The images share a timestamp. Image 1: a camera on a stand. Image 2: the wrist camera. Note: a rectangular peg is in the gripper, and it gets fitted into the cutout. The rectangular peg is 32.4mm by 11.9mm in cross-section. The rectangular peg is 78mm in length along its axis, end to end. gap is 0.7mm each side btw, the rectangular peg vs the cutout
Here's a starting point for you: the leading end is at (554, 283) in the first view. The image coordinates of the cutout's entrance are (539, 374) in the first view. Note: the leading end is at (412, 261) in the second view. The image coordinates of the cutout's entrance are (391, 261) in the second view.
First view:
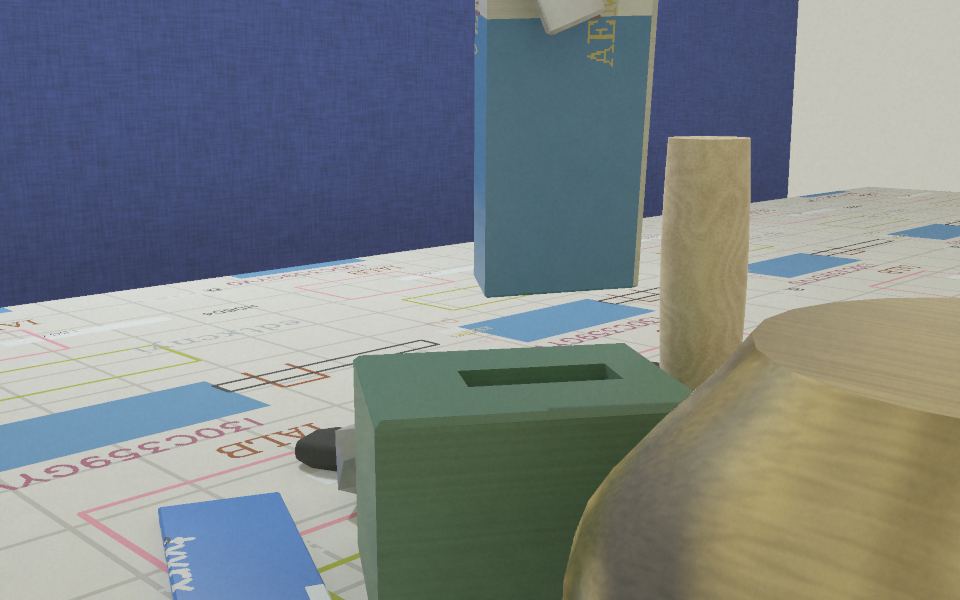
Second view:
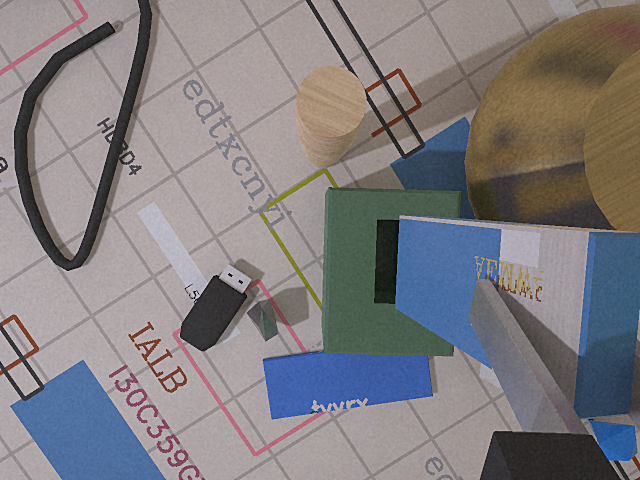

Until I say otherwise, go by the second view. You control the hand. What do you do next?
Tilt the rectangular peg's back end 12° left and 2° up in the image, pivoting on its leading end. Move the rectangular peg 3 mm left and 2 mm down in the image. Then push it straight in.
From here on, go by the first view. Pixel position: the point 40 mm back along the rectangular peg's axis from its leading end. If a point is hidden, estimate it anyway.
(561, 93)
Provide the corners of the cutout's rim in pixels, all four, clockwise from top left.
(457, 370), (604, 363), (623, 378), (468, 387)
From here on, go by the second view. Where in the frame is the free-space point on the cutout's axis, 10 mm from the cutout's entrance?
(396, 264)
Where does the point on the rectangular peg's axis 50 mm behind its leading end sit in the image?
(504, 292)
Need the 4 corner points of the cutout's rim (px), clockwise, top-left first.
(376, 219), (409, 220), (406, 304), (374, 303)
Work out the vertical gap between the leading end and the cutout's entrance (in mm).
21 mm
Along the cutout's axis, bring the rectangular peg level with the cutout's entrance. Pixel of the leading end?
(400, 256)
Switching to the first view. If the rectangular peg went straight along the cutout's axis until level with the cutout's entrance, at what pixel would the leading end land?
(553, 378)
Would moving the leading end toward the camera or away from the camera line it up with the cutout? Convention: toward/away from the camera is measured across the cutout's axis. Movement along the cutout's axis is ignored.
Away
